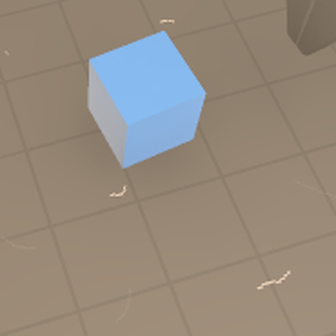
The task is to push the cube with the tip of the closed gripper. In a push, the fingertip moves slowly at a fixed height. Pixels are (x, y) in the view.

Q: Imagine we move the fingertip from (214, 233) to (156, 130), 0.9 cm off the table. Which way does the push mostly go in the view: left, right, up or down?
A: up

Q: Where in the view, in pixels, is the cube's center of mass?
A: (143, 101)

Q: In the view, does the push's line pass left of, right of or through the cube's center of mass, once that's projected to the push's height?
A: Through it

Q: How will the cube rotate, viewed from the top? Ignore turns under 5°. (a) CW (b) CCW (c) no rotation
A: c
